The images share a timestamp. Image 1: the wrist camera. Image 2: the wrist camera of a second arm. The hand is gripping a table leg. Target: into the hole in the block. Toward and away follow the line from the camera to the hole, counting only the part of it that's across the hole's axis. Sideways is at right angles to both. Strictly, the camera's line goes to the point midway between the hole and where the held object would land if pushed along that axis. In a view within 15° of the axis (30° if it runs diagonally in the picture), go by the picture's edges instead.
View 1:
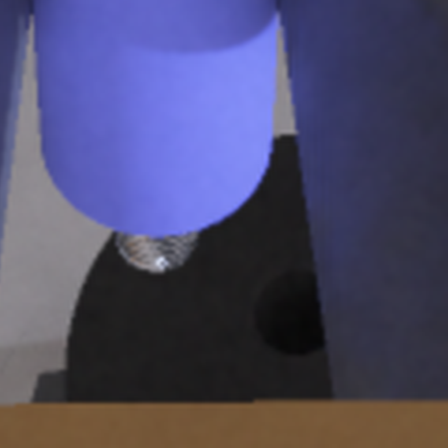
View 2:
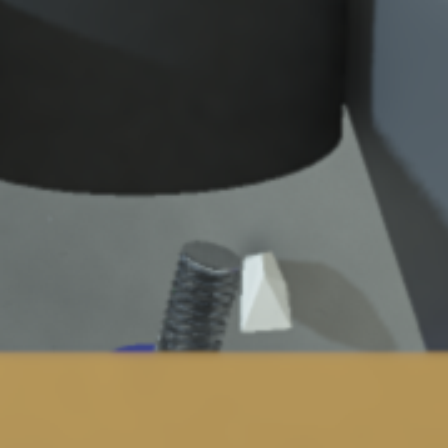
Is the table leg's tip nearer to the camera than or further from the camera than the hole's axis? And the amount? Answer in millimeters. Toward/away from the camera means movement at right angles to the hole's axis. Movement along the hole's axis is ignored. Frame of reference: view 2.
Further, 0.9 mm
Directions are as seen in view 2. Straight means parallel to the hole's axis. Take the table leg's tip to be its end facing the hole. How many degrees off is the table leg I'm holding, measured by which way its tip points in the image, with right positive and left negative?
13.6°
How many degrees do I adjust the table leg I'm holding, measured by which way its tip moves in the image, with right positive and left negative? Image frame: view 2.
-13.6°
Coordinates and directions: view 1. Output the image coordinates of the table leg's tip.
[156, 235]
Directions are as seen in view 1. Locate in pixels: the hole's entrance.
[297, 308]
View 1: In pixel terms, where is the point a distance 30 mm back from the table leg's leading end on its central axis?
[155, 50]
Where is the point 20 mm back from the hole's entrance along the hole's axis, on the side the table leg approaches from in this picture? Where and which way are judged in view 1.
[258, 212]
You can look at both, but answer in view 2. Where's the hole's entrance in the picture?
[127, 116]
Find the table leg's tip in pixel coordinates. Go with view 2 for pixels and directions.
[212, 254]
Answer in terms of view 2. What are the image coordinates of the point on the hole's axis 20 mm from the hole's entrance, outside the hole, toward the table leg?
[127, 276]
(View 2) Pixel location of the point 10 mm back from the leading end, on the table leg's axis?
[192, 330]
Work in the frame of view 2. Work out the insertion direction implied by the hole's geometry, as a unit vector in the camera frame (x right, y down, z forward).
[0.00, -0.99, -0.15]
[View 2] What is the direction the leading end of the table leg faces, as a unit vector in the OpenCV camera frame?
[0.24, -0.96, -0.15]
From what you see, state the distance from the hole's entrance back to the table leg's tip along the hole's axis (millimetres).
17.4 mm
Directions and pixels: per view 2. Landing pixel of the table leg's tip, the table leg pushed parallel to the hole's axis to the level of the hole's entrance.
[214, 114]
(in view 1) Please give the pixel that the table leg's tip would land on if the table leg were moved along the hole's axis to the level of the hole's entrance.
[197, 316]
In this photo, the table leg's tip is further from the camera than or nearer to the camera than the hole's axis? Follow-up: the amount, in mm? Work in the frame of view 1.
Further, 3.9 mm
